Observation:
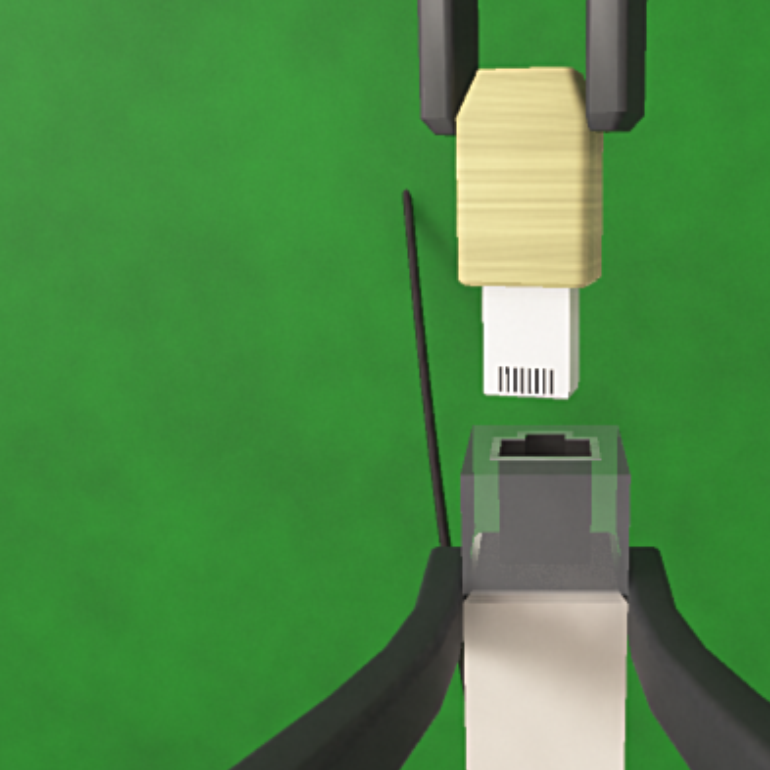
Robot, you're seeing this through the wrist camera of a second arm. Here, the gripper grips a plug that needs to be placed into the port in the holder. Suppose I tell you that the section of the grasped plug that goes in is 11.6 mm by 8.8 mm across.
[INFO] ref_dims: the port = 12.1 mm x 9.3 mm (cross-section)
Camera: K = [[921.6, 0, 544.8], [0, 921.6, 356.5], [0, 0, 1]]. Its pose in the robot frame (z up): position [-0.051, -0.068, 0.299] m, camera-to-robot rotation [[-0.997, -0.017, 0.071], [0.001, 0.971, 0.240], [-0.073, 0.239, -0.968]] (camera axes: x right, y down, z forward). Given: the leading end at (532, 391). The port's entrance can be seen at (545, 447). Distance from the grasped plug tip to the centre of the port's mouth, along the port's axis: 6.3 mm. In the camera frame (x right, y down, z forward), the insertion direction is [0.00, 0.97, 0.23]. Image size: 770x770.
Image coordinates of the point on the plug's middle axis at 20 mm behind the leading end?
(531, 244)
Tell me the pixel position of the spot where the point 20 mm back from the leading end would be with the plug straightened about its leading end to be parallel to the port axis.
(531, 245)
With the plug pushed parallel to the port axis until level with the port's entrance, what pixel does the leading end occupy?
(532, 435)
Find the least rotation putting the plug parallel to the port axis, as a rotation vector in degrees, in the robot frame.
[-3, 0, 0]
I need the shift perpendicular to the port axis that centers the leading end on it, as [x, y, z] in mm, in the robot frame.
[-2.2, 0.0, 5.1]
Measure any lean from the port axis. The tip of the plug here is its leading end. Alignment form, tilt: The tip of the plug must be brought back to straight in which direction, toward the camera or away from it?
The tip must be brought back 2.9° away from the camera.
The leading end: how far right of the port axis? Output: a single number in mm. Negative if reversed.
-2
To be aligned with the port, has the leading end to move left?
no
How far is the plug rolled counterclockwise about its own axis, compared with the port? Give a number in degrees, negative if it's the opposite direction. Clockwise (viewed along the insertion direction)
-13.3
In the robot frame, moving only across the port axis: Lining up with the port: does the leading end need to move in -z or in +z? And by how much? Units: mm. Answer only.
5 mm +z
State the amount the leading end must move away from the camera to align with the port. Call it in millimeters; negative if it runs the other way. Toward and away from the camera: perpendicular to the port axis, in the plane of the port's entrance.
-5
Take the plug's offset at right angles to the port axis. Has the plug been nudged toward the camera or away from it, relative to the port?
Away from it
